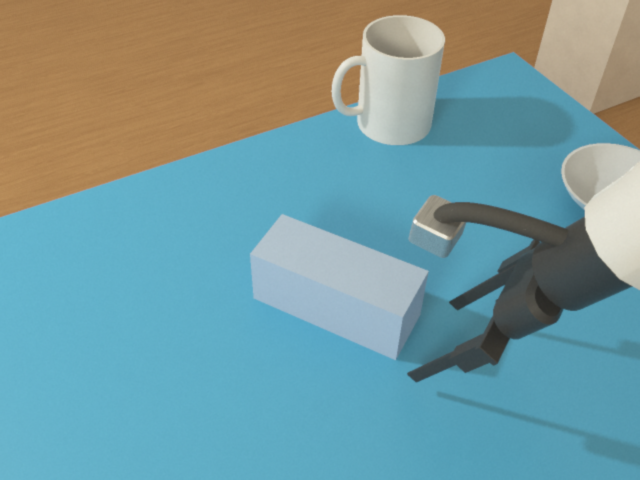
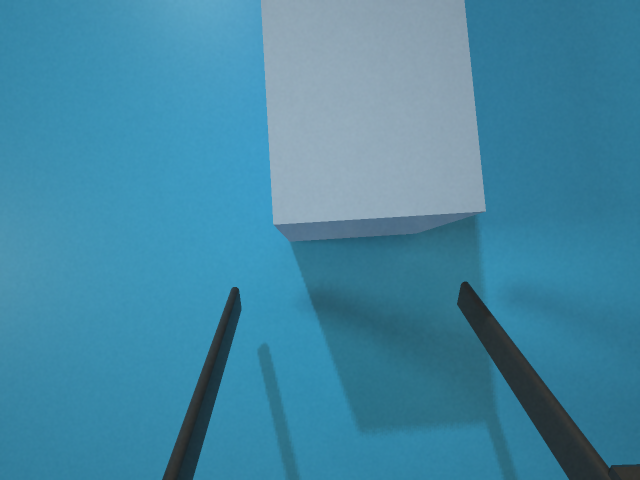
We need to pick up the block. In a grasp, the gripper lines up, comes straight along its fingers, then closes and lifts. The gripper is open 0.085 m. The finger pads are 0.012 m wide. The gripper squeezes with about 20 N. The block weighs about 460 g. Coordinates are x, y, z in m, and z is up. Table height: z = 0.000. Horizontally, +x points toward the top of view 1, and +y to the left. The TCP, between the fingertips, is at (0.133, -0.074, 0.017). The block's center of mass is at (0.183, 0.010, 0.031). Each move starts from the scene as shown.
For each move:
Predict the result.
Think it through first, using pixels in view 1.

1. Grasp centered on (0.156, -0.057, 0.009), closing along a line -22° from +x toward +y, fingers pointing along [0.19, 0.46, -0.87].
Open fingertips: (396, 361) and (424, 290)
Their height above the table: 0.009 m
Way in: clear.
The fingers overlap it by 0.016 m from their tips.
Width at the pads: 0.056 m
Once gripped, the pads press on it head-on.
Weight: about 460 g
Center of mass: (337, 285)
That's more twist than the pads can resist.
Answer: It swings in the fingers, since they grip too far from its center of mass.

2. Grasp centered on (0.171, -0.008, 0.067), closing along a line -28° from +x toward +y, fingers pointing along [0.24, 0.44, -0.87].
Open fingertips: (336, 304) and (380, 238)
Their height above the table: 0.067 m
Way in: clear.
Between the pads: nothing. They close 0.001 m short of it.
Answer: The fingers miss it, and close on air.
